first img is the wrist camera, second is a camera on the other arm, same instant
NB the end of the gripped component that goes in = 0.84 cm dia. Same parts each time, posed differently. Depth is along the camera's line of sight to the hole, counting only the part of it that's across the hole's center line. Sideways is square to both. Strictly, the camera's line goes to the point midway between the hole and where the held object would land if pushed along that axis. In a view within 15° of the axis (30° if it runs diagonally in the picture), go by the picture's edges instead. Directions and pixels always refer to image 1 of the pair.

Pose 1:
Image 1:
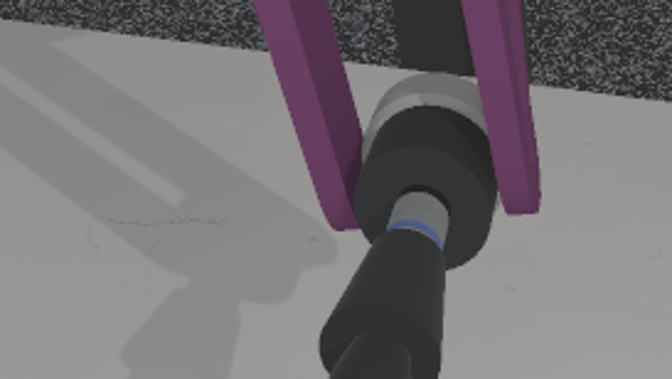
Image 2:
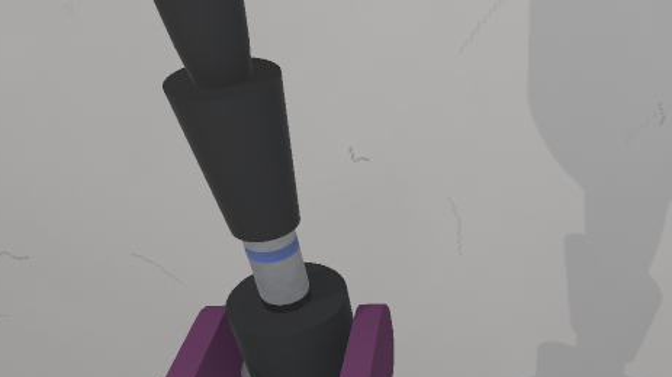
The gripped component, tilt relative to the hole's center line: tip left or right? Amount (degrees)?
0°
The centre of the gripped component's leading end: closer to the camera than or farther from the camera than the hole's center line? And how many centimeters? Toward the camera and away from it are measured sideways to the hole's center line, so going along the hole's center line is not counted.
0.00 cm
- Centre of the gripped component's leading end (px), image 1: [421, 216]

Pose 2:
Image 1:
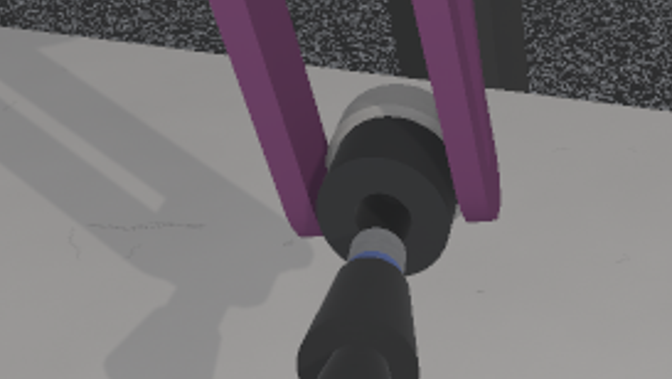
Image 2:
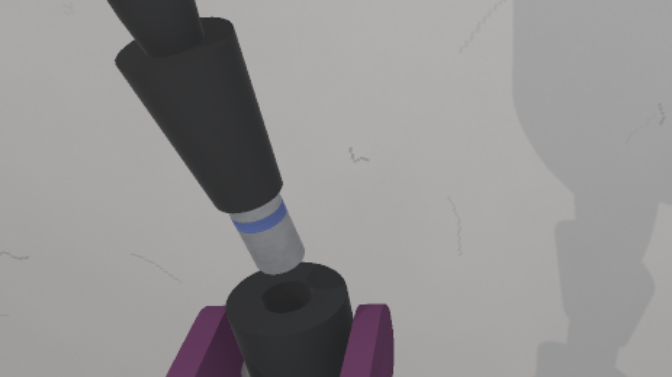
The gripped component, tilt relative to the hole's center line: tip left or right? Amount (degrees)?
Left, 4°
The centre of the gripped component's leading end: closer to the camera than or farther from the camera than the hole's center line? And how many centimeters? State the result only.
Farther, 0.18 cm
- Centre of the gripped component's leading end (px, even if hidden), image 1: [378, 252]

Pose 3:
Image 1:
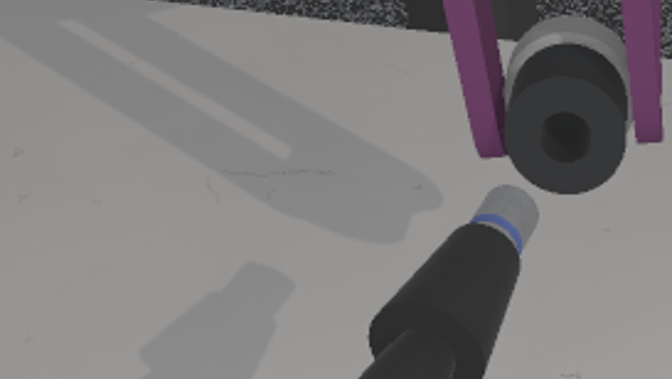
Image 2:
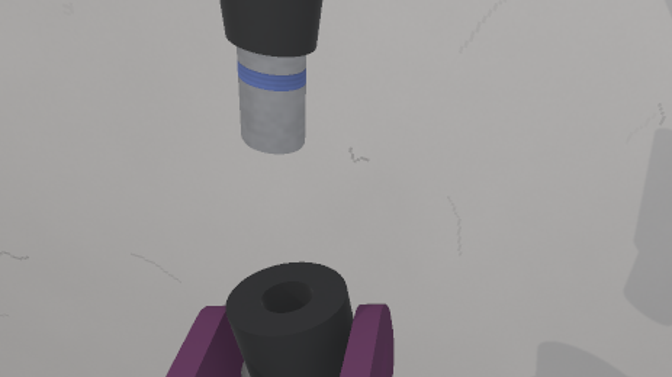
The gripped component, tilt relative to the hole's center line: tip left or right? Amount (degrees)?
Right, 12°
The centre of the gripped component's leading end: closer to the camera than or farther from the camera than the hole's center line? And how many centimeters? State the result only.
Closer, 0.13 cm
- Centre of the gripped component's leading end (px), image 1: [512, 209]
